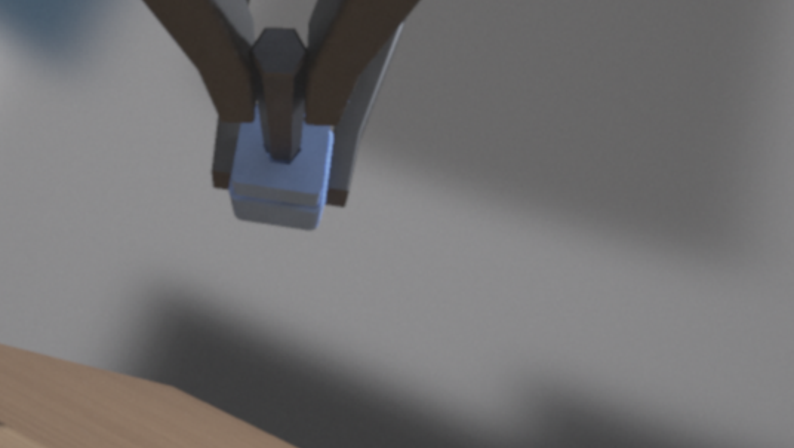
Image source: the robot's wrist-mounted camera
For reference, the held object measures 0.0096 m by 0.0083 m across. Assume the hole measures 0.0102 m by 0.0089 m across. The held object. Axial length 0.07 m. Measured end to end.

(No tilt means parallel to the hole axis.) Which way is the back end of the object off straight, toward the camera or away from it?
Toward the camera, by 7°.
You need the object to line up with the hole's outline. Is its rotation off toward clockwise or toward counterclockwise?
It's off toward counterclockwise.
